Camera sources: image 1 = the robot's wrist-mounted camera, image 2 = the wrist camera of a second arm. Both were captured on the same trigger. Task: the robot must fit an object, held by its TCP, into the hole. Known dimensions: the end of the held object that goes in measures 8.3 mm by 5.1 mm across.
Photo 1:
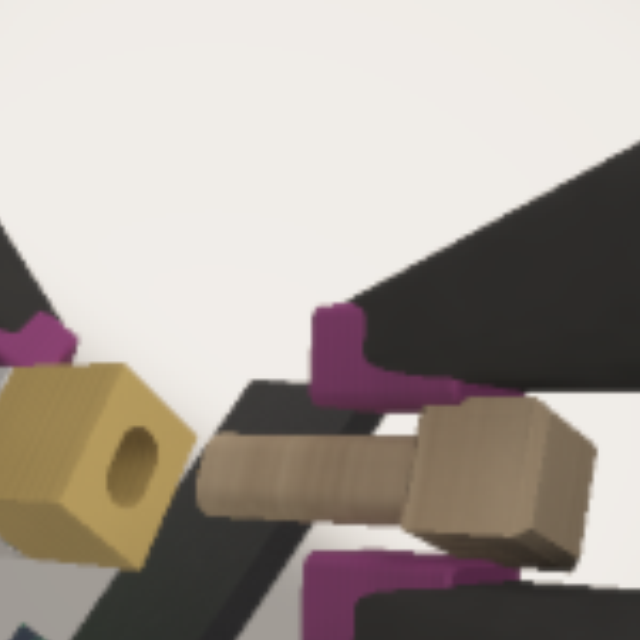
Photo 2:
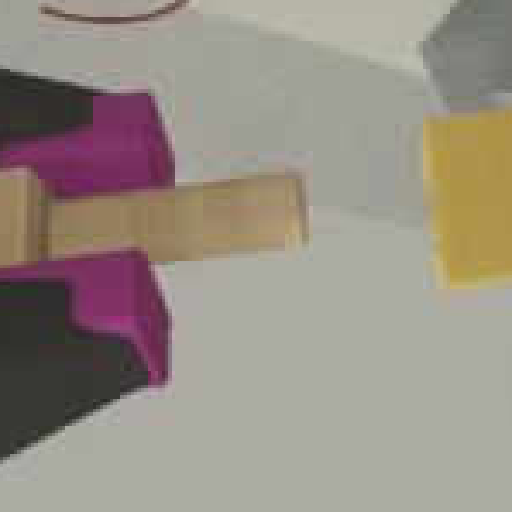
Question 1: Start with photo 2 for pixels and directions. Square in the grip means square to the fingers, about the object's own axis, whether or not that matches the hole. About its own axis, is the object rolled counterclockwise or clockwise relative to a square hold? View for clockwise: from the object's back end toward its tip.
Clockwise
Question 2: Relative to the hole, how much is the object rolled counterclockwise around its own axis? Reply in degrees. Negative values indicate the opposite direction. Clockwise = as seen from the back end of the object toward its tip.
+15
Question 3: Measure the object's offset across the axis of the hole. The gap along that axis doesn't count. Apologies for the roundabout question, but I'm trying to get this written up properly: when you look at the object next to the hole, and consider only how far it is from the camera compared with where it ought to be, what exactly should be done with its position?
Move it farther from the camera
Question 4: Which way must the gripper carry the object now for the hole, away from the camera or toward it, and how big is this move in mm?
Away from the camera, 1.9 mm.
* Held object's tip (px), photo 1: x=213, y=474
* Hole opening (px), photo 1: x=132, y=467
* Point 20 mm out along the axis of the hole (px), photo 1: x=281, y=472
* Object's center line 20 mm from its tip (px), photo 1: x=384, y=481
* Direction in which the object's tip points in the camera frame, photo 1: [-0.77, -0.02, 0.64]
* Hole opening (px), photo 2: x=433, y=209
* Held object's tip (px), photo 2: x=304, y=206
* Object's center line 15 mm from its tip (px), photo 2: x=159, y=226
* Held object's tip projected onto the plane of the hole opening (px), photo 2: x=431, y=190
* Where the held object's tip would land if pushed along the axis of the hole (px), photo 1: x=114, y=471
